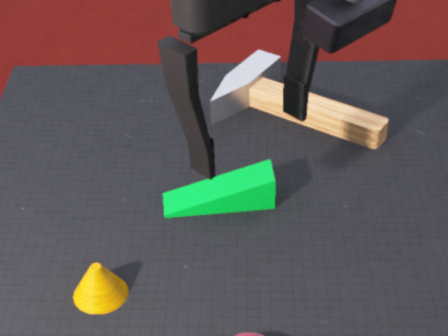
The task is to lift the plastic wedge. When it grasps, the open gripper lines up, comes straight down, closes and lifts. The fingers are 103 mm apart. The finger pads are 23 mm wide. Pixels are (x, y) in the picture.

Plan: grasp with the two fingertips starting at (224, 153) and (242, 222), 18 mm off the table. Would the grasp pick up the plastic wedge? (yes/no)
yes
